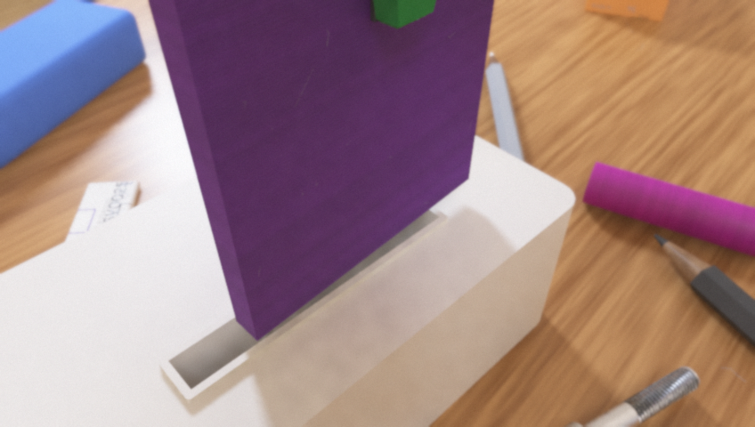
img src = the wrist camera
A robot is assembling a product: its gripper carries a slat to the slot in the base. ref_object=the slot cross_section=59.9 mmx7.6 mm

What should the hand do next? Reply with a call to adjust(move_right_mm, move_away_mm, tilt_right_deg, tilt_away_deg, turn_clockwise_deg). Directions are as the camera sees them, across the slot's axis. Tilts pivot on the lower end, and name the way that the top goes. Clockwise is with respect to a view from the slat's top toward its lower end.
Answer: adjust(-9.6, -6.6, 0, 1, 3)
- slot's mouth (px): (319, 280)
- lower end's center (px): (365, 242)
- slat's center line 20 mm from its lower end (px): (364, 164)
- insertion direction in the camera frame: [0.01, 0.73, 0.68]
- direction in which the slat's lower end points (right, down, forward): [0.00, 0.71, 0.70]
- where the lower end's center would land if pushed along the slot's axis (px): (366, 252)
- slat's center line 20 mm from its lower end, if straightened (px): (363, 162)
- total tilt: 1°
